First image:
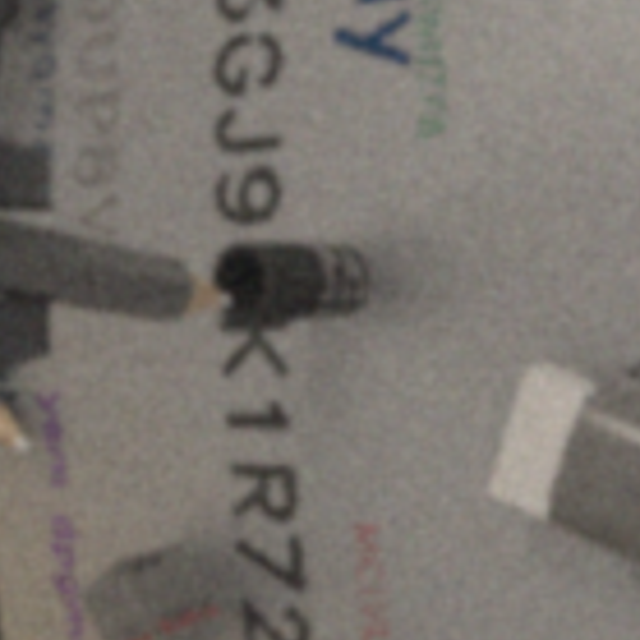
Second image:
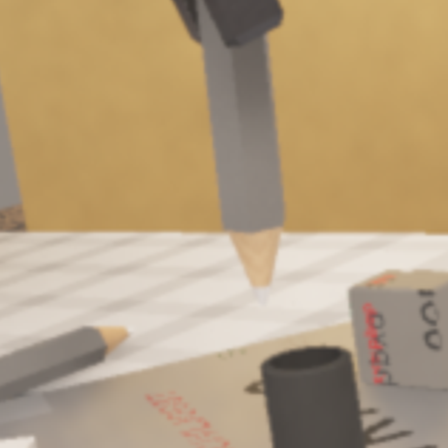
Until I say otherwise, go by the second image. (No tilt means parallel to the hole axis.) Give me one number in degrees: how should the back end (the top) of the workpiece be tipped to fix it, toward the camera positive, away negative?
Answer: -8°
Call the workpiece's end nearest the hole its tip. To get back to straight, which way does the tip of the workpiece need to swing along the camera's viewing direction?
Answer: Toward the camera
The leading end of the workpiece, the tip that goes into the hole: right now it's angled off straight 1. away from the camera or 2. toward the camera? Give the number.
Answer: 1
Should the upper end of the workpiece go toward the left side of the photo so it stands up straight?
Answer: Yes
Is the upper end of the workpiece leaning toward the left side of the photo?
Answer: No
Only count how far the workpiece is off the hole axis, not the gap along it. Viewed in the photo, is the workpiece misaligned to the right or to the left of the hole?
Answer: Left
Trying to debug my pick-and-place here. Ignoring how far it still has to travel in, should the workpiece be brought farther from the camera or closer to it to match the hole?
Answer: Closer
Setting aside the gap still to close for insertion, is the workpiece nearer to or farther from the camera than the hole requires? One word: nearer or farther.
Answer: farther
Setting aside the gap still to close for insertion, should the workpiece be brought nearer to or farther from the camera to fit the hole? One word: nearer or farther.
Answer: nearer
